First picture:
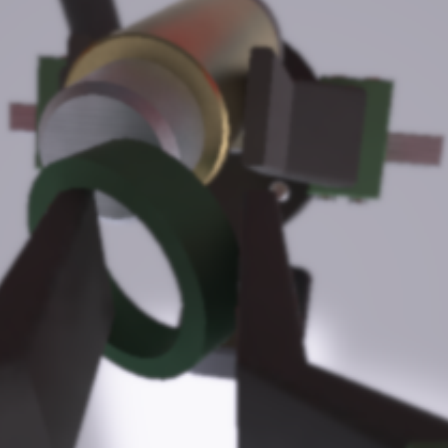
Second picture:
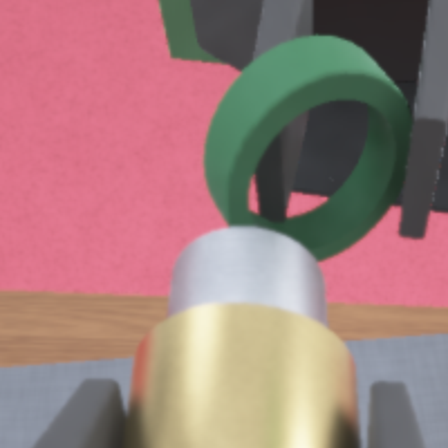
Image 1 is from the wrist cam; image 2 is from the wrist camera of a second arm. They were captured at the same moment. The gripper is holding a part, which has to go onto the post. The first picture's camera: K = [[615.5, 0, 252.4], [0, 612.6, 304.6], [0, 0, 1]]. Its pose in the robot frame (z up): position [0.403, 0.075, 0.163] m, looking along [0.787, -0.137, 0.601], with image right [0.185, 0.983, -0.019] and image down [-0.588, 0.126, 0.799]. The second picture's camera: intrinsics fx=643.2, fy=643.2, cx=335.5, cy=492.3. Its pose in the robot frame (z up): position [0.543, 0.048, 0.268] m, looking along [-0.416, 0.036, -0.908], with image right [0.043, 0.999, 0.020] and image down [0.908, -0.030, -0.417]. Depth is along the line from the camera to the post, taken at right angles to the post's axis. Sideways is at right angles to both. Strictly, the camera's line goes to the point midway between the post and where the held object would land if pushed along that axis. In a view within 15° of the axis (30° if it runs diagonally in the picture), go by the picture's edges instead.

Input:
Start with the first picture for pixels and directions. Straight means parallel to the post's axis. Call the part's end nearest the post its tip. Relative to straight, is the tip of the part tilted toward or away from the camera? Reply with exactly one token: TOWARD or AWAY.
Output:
TOWARD
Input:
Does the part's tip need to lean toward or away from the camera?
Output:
It needs to lean away from the camera.
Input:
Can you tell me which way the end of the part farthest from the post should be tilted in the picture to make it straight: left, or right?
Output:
Right
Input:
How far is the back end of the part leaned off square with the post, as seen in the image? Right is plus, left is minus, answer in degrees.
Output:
-18°
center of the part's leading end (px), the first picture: (155, 250)
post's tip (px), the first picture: (104, 160)
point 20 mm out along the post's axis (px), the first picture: (37, 223)
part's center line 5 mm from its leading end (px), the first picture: (127, 267)
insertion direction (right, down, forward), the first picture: [0.18, -0.55, 0.82]
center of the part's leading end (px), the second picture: (324, 182)
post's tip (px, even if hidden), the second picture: (249, 282)
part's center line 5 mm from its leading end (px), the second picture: (308, 160)
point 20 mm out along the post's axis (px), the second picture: (252, 186)
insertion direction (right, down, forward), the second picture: [0.04, 0.89, -0.46]
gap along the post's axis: 11.8 mm
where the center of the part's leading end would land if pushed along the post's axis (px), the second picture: (327, 242)
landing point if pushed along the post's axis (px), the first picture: (181, 211)
